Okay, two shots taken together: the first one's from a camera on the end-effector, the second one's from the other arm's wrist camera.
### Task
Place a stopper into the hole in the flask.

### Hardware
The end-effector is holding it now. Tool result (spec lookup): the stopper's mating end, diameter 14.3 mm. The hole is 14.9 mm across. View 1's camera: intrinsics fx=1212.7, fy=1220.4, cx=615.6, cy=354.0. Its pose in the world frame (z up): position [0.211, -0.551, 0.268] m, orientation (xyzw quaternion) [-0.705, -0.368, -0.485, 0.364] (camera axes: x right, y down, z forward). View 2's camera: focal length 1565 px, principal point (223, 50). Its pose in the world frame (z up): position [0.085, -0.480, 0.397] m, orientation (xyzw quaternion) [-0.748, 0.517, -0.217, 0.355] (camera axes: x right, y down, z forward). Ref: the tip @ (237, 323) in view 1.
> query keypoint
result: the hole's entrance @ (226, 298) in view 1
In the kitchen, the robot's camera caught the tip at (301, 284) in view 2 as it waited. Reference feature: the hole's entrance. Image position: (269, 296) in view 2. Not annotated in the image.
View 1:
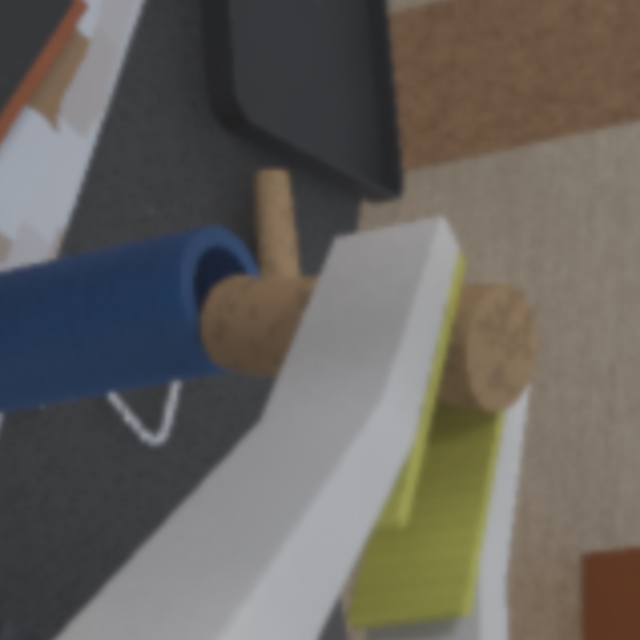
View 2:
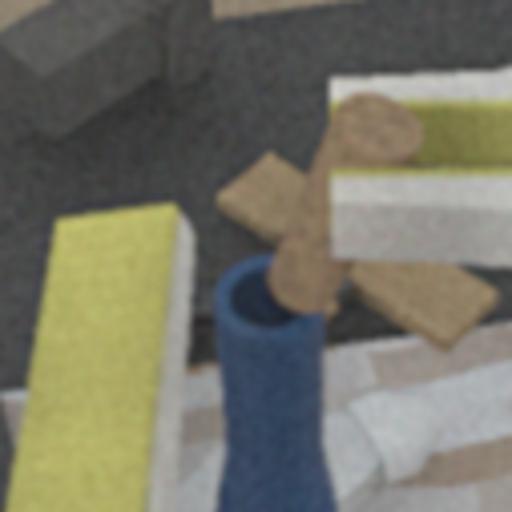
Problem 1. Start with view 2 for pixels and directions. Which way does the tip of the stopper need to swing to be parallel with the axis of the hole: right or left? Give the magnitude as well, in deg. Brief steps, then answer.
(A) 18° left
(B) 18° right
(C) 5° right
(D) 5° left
Tip at (301, 284)
30 mm back along its center line: (354, 175)
If it were straight, that would be at (299, 169)
The difference has a component of 54.7 px right
At about 5.83 px/mm, that's 54.7 / 5.83 = 9.4 mm
Its back end leans asin(9.4 / 30) = 18° that way, so its tip points left
=> B
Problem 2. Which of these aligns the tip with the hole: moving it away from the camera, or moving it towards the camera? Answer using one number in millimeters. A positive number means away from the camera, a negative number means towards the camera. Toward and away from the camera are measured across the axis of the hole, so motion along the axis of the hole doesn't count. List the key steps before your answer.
View 2: tip at (301, 284), hole at (269, 296)
View 1: tip at (237, 323), hole at (226, 298)
Let g be the gap along the axis, d the offset away from view 2's camera, and s the offset to the right in view 2
s ≈ 6.1 mm
In view 2 it looks 2.1 mm out along the axis: 0.65 g + 0.76 d - 0.01 s = 2.1
In view 1 it looks 3.6 mm across the axis (down is positive): 0.76 d + 0.65 s = 3.6
Solving: g = 3.9 mm, d = -0.5 mm
=> +0.5
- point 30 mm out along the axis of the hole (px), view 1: (421, 260)
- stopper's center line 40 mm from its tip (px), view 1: (482, 346)
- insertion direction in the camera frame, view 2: [0.04, 0.76, 0.65]
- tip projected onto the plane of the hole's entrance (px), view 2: (301, 297)
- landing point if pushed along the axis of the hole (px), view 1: (212, 328)
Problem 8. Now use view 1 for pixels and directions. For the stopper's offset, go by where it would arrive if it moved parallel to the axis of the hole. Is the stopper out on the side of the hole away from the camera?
No
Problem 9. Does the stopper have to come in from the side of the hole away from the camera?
No
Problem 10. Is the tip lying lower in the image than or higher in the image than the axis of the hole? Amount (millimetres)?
lower, 3.7 mm
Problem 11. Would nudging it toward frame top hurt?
No
